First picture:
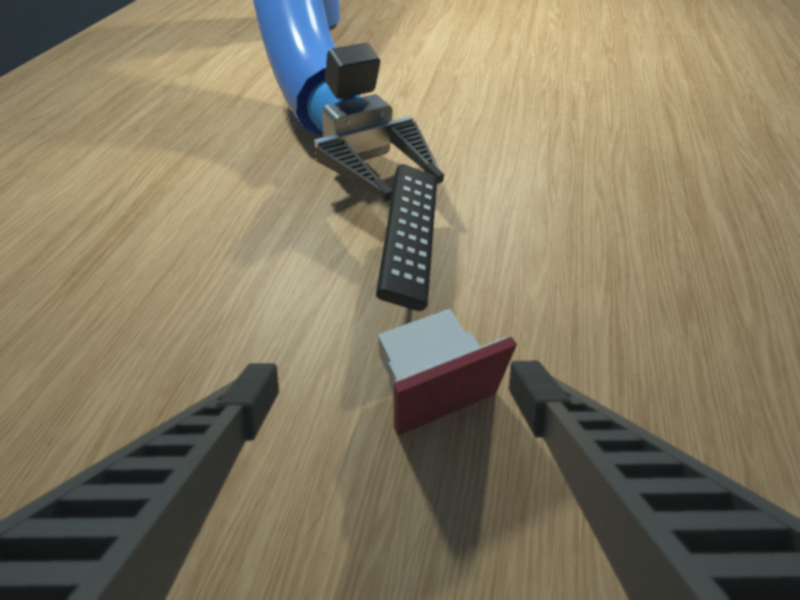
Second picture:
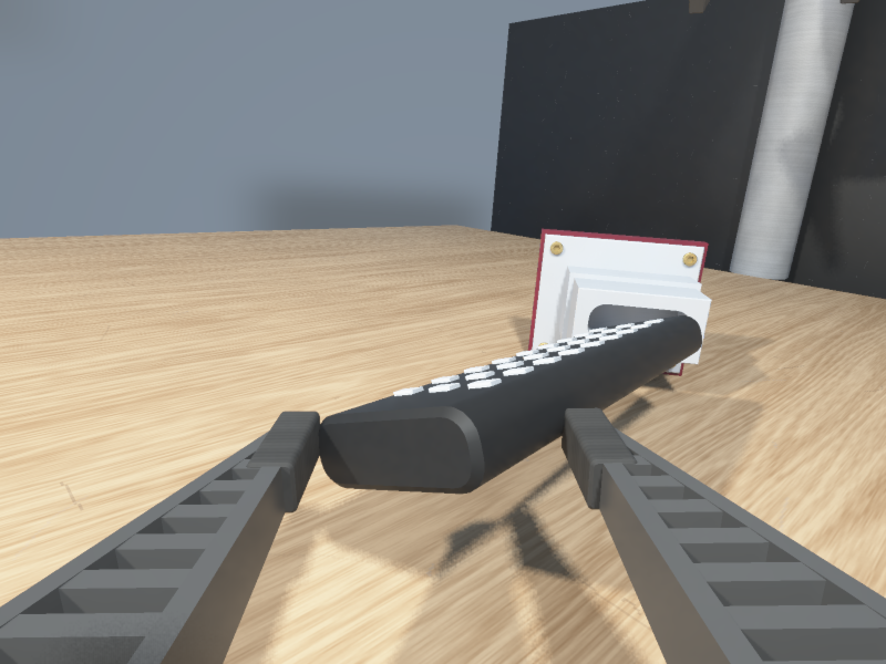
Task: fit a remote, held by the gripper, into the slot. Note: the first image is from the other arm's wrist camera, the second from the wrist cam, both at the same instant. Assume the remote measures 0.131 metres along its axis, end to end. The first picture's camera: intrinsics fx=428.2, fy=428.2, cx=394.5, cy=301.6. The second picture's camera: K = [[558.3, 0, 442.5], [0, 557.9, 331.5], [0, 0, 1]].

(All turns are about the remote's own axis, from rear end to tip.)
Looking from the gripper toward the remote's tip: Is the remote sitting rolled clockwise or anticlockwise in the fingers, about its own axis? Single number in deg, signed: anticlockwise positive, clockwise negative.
13
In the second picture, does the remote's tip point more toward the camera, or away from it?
Away
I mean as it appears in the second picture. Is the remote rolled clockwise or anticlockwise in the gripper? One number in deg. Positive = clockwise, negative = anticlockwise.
-13
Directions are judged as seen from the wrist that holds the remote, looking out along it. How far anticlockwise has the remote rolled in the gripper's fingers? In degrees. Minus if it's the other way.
13
